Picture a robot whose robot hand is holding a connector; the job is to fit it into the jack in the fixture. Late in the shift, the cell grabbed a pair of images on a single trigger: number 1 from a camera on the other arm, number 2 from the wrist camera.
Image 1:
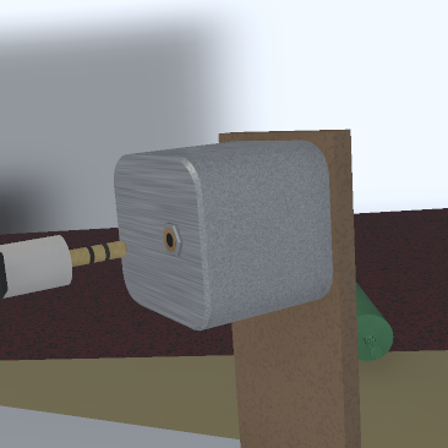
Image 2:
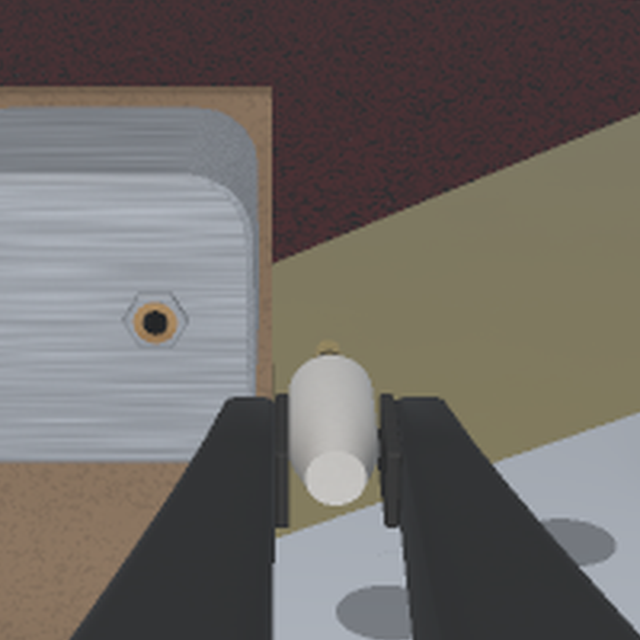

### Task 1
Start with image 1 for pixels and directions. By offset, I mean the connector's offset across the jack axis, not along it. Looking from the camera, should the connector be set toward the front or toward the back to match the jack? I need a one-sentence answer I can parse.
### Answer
It should be set toward the back.
